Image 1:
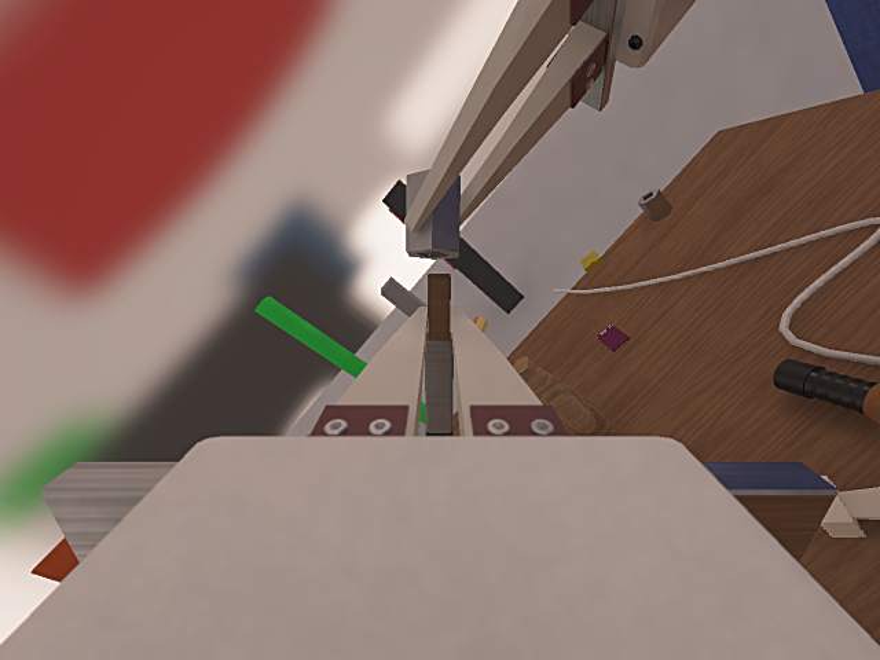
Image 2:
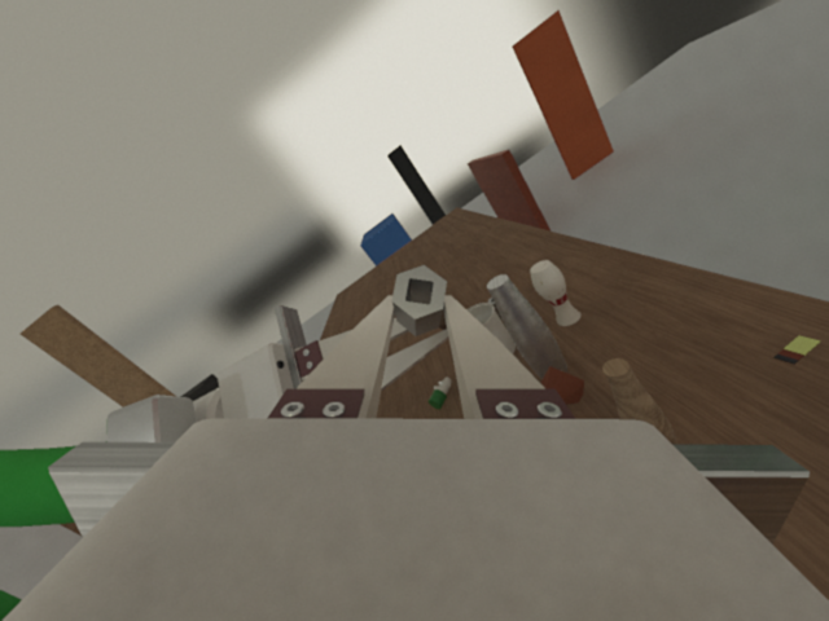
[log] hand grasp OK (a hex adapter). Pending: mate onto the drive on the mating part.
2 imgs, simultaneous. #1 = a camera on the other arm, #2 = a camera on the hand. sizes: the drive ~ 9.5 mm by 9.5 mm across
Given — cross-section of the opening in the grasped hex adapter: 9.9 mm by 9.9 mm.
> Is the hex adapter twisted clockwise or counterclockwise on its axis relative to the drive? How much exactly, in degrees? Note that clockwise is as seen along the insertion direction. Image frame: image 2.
clockwise, 31°
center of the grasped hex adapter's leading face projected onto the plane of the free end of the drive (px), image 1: [433, 279]
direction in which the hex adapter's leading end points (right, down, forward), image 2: [0.02, 0.35, 0.94]
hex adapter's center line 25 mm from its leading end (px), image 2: [419, 294]
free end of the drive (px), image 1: [439, 275]
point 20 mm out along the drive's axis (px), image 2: [430, 306]
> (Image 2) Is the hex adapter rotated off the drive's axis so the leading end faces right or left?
left
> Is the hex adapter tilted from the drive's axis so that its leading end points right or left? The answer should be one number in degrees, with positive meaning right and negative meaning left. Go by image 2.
-18
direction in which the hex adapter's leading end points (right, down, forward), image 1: [-0.02, 1.00, 0.00]
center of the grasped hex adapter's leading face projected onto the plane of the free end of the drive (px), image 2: [425, 316]
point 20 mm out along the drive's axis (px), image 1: [439, 226]
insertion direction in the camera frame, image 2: [0.33, 0.23, 0.92]
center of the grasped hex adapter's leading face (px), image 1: [432, 254]
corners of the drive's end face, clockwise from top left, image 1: [428, 273], [450, 273], [450, 278], [427, 278]
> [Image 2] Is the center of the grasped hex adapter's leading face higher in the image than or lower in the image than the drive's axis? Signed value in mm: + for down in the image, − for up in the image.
+0.8
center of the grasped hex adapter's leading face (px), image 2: [419, 313]
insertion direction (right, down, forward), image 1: [0.00, 0.94, 0.33]
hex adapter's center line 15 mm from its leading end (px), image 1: [433, 215]
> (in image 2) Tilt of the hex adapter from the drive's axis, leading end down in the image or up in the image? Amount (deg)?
down, 6°
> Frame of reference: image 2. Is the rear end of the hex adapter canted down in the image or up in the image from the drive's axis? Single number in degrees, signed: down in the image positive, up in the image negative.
-6
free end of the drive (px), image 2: [441, 314]
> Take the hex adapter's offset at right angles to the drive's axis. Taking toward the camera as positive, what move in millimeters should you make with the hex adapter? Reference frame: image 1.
-7.8 mm
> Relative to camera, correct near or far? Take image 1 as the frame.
Far
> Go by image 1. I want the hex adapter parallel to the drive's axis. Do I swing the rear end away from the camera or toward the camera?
toward
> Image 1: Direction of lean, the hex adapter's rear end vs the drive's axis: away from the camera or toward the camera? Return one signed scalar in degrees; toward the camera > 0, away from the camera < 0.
-19
